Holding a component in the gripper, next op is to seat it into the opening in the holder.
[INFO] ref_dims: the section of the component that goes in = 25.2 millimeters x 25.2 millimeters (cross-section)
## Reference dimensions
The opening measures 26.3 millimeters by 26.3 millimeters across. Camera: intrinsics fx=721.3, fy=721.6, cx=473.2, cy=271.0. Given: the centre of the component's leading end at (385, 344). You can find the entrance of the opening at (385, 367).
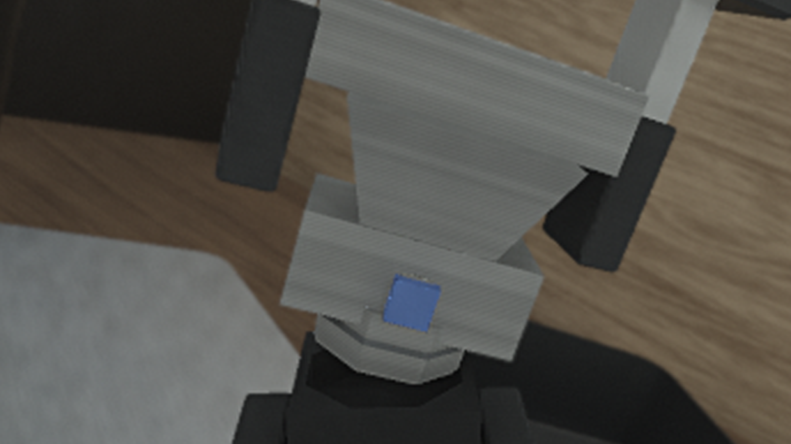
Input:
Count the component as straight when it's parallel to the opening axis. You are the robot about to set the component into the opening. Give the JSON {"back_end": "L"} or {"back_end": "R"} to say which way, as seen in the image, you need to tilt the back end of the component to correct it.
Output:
{"back_end": "L"}
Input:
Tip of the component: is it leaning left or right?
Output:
Left.
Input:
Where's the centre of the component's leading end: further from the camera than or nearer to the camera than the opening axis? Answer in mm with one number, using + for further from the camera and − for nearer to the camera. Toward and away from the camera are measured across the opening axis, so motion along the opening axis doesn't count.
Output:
2
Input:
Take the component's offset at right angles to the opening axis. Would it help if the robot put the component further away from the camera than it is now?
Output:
No
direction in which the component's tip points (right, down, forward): [-0.32, 0.90, 0.31]
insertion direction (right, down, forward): [-0.04, 0.94, 0.35]
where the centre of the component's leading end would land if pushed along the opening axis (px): (385, 362)
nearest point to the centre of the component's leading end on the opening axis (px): (385, 349)
